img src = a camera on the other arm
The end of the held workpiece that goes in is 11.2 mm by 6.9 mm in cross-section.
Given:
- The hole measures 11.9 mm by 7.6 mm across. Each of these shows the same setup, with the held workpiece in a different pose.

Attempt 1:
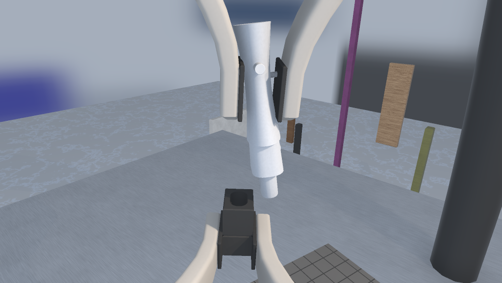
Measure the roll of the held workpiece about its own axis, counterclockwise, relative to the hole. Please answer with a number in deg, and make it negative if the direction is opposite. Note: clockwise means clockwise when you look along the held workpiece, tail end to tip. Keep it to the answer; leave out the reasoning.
5

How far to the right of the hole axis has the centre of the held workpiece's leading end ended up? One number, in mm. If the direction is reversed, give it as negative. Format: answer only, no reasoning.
13

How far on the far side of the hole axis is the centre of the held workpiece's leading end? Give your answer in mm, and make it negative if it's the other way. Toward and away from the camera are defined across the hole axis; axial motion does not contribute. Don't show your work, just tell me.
1
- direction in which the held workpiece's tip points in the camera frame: [0.11, 0.93, 0.36]
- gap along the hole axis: 4 mm

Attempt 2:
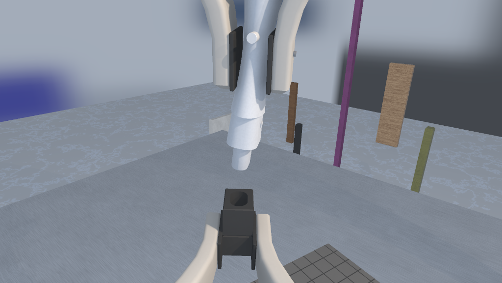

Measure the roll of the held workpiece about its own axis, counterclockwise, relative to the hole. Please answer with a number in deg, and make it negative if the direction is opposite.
-12

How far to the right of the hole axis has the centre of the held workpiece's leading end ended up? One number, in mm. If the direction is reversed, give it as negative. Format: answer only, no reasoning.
0

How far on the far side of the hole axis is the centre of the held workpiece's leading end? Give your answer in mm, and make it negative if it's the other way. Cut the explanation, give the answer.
5
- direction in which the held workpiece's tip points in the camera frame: [-0.13, 0.90, 0.42]
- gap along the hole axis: 14 mm

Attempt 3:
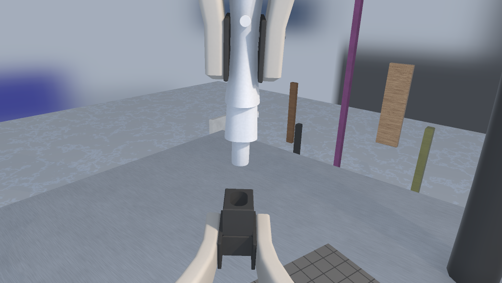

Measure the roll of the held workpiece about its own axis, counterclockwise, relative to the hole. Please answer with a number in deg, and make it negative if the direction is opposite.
0

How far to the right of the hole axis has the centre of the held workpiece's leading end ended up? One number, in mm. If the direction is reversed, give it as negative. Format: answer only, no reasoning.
0

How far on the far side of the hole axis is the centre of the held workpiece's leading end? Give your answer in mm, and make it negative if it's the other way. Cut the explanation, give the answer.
0
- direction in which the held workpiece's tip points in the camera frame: [-0.04, 0.93, 0.37]
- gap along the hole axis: 18 mm

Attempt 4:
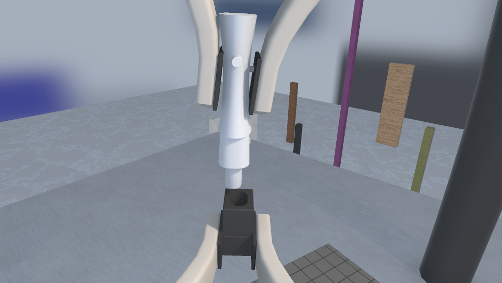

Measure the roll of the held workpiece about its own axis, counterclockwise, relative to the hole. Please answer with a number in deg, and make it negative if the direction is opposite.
2

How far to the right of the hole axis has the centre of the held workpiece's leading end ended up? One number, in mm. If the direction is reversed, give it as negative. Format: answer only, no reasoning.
-3

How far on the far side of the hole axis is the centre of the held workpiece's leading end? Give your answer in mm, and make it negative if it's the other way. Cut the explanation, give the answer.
4
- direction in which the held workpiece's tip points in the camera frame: [-0.05, 0.91, 0.40]
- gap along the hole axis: 6 mm

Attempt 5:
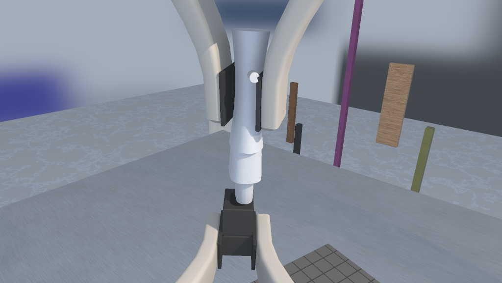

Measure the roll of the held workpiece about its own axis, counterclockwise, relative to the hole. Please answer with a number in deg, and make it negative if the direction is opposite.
8

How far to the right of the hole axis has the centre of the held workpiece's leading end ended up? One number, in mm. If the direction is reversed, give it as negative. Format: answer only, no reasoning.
2

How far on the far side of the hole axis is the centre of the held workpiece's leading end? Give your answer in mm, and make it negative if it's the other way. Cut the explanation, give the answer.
0
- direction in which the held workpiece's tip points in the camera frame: [-0.05, 0.93, 0.37]
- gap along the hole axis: 1 mm

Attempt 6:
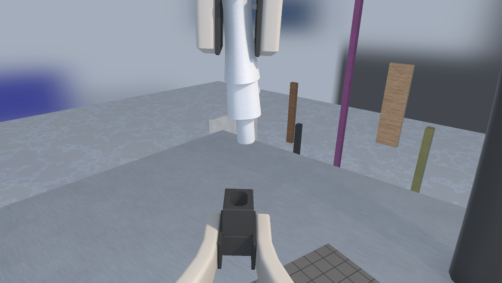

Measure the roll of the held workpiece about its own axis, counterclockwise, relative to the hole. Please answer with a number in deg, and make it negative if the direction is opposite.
0

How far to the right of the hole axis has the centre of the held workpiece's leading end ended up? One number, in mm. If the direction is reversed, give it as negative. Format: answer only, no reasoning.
2

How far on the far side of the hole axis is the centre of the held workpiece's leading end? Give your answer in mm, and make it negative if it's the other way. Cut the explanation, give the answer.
2
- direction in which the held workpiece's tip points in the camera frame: [0.06, 0.91, 0.40]
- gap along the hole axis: 26 mm

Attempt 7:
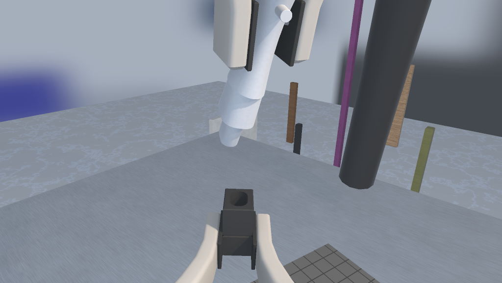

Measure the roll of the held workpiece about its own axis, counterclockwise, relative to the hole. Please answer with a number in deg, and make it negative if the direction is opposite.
16

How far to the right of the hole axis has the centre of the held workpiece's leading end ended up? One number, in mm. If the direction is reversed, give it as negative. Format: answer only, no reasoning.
-5

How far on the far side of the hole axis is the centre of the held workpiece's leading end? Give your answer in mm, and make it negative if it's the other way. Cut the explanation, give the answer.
1
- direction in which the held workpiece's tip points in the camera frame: [-0.30, 0.77, 0.56]
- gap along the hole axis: 27 mm

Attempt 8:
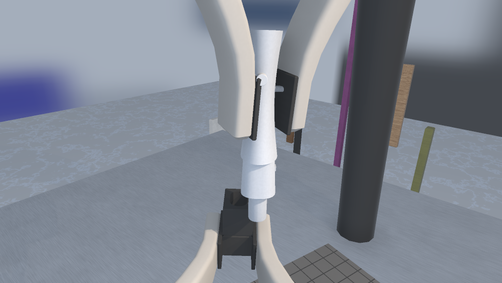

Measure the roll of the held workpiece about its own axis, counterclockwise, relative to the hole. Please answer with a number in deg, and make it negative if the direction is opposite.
-2

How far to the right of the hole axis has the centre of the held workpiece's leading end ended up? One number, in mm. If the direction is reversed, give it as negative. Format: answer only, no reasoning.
8

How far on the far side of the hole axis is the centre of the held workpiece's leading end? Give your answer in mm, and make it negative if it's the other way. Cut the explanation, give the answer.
-13
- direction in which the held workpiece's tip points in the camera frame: [-0.02, 0.95, 0.31]
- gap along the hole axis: 1 mm
